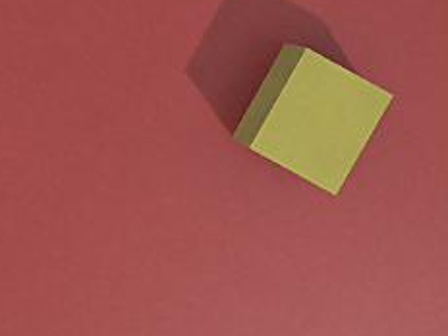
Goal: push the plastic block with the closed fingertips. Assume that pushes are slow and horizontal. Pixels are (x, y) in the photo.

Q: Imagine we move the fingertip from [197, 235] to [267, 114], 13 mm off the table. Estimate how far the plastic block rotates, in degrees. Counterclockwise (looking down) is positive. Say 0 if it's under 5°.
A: -43
